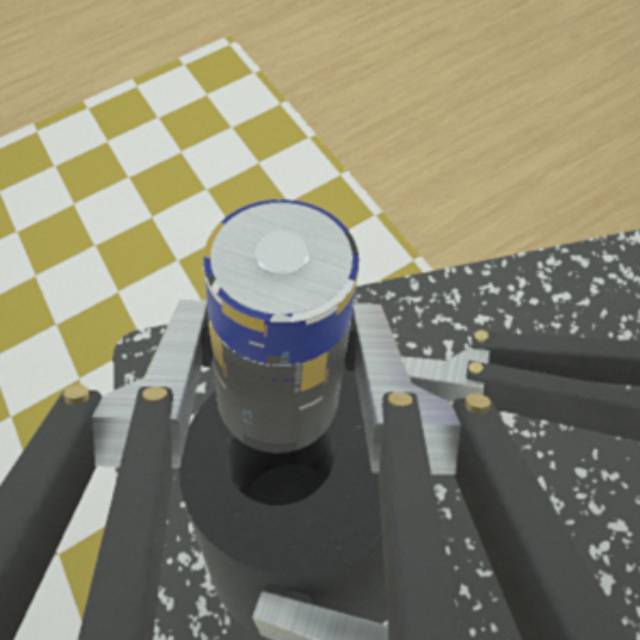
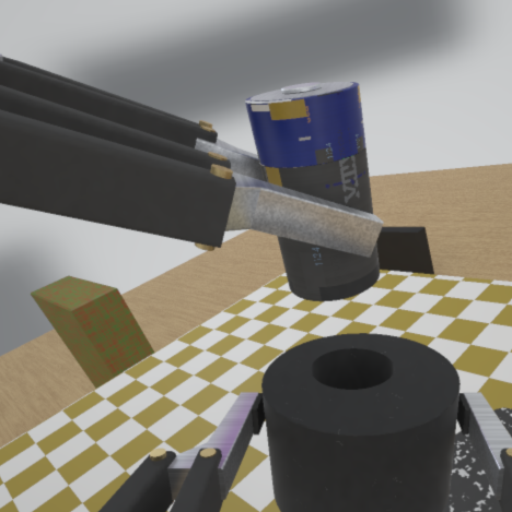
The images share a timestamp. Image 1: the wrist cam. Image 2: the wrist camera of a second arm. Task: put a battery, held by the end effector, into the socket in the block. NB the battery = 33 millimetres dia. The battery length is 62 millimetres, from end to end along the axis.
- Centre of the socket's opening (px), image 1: [280, 454]
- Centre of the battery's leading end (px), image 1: [277, 394]
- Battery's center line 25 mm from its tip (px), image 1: [279, 345]
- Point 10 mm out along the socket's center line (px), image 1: [277, 435]
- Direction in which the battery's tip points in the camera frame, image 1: [-0.03, 0.68, 0.73]
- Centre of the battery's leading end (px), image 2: [334, 278]
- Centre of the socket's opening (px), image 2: [352, 367]
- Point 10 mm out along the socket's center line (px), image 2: [352, 345]
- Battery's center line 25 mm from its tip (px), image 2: [323, 211]
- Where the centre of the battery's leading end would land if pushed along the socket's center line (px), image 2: [337, 374]
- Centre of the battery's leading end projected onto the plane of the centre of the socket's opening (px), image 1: [291, 475]
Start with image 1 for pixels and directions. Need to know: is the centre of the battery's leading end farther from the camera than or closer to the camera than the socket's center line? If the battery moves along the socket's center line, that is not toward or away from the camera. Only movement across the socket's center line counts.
Closer
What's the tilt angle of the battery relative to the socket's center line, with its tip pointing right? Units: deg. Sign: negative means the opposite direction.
-5.2
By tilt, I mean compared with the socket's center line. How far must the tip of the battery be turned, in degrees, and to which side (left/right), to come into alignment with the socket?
5.2 degrees, right
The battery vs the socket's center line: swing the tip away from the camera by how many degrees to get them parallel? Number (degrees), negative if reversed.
-10.4
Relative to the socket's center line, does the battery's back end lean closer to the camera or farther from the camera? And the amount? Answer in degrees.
10.4° closer
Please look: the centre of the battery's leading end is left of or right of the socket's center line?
Right
